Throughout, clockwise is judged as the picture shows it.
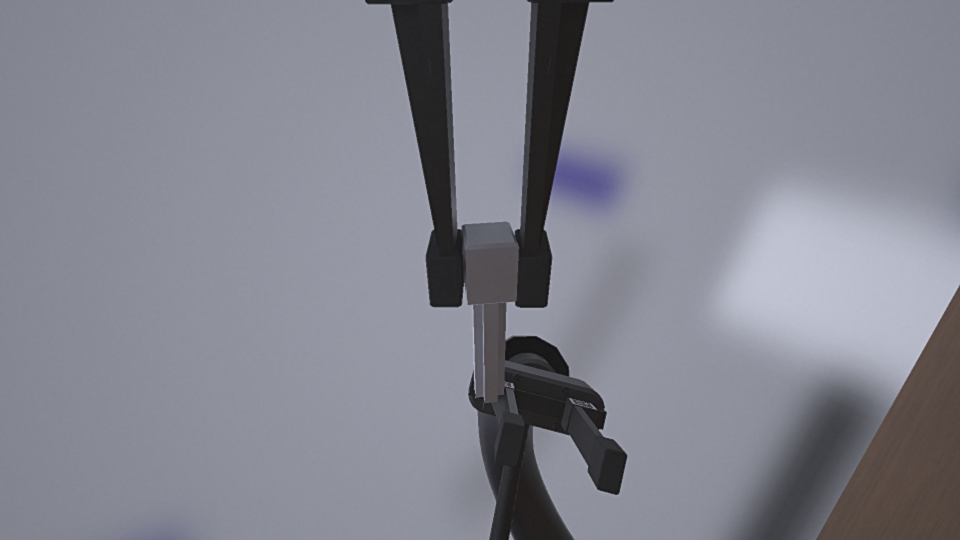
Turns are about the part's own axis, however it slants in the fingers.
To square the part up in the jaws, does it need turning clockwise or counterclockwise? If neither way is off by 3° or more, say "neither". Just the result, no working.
clockwise
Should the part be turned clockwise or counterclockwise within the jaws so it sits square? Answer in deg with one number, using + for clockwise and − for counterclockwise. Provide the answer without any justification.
8
